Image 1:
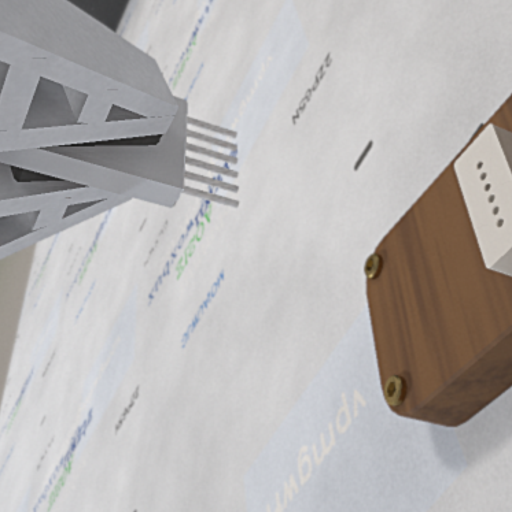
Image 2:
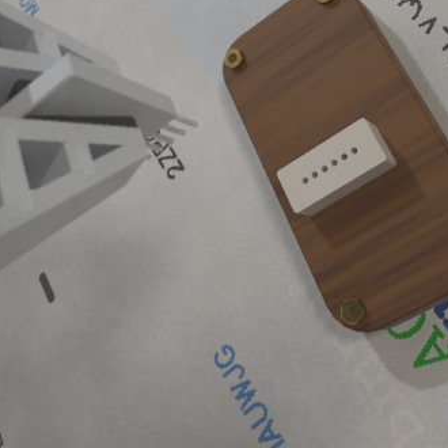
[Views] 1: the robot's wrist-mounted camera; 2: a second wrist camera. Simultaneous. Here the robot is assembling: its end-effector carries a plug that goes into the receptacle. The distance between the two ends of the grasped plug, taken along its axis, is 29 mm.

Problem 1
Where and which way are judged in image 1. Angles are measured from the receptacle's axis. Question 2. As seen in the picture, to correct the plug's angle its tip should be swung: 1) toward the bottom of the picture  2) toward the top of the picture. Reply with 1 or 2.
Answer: 1
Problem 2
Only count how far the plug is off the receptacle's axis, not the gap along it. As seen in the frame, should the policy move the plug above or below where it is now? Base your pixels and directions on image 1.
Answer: Above
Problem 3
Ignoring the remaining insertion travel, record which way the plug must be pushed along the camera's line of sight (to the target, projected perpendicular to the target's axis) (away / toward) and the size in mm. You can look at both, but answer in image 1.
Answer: Away, 7.2 mm
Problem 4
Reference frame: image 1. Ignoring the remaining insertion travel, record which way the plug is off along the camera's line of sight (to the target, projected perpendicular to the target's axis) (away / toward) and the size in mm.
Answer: Toward, 7.2 mm
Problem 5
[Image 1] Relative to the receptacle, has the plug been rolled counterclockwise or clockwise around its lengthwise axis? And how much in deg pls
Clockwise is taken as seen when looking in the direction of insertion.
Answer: 0.2 degrees clockwise
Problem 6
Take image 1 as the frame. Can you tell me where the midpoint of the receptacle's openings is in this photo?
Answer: (489, 192)
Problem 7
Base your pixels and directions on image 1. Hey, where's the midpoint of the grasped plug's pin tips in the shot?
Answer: (236, 168)
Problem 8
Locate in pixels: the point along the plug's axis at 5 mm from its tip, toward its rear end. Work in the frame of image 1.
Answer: (200, 157)
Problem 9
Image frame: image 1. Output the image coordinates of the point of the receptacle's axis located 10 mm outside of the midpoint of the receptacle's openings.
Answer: (438, 173)
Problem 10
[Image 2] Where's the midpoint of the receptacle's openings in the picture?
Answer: (329, 166)
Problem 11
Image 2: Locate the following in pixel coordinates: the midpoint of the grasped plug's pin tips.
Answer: (166, 145)
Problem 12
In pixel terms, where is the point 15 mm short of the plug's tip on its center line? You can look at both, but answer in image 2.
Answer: (101, 124)
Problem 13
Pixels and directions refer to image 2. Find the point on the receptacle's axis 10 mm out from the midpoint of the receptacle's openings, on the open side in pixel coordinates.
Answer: (310, 158)
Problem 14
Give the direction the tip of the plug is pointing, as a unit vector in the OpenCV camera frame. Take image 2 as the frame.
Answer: [0.50, 0.23, 0.83]
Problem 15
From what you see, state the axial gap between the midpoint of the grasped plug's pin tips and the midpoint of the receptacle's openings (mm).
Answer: 42.9
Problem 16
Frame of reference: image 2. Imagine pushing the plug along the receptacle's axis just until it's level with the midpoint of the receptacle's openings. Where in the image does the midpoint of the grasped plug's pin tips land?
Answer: (282, 181)
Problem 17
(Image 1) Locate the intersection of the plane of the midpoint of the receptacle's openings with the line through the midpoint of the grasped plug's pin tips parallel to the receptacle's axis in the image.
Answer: (497, 256)
